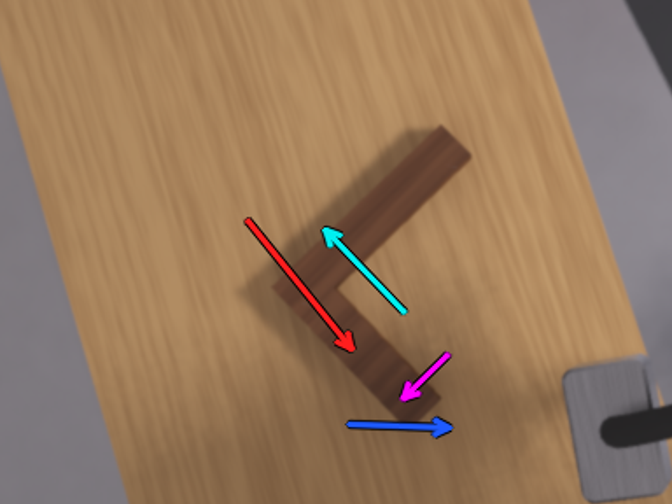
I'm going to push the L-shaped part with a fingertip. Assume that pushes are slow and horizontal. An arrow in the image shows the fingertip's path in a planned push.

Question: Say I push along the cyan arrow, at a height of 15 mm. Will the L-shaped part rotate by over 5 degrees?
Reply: No.
